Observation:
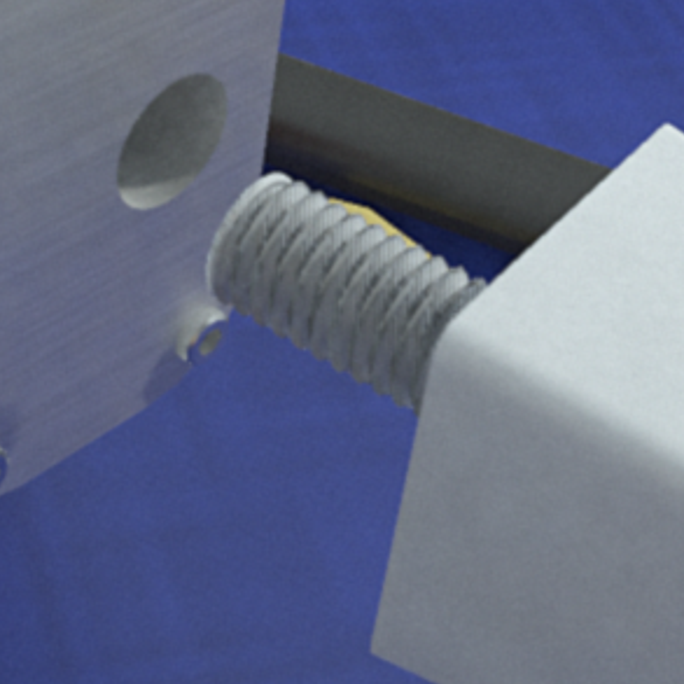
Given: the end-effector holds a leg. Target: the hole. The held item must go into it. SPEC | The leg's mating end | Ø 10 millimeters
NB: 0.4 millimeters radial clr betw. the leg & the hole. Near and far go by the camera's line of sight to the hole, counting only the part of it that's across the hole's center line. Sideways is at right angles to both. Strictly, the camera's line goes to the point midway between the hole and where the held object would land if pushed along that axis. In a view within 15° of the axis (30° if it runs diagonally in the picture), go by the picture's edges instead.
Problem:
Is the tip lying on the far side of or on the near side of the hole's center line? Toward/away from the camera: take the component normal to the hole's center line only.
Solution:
far side
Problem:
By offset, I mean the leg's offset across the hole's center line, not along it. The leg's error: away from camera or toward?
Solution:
Away from the camera.
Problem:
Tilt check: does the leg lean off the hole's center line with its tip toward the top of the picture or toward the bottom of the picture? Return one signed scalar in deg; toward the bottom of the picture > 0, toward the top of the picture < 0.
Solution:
5.4
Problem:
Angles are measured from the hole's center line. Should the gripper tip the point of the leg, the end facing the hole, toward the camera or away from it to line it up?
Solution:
Away from it
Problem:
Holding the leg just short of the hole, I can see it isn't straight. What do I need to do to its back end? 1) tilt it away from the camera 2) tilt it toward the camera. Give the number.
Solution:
2
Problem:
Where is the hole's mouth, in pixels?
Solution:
[173, 141]
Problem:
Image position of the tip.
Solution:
[247, 235]
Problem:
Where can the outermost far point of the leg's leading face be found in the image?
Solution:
[270, 251]
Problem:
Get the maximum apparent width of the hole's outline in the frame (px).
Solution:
154 px
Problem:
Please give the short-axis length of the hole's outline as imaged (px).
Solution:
82 px
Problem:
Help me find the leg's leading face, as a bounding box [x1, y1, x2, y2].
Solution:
[203, 172, 288, 297]
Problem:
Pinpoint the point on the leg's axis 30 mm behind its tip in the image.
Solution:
[636, 452]
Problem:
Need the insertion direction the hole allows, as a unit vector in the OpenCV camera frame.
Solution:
[-0.69, -0.48, 0.54]
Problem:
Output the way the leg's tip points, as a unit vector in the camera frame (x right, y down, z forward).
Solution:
[-0.77, -0.43, 0.47]
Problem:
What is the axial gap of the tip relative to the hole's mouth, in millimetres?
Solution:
7.6 mm
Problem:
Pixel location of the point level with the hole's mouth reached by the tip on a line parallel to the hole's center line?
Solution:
[170, 180]
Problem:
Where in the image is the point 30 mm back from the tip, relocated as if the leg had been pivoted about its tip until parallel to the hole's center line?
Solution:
[602, 485]
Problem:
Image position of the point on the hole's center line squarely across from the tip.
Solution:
[251, 195]
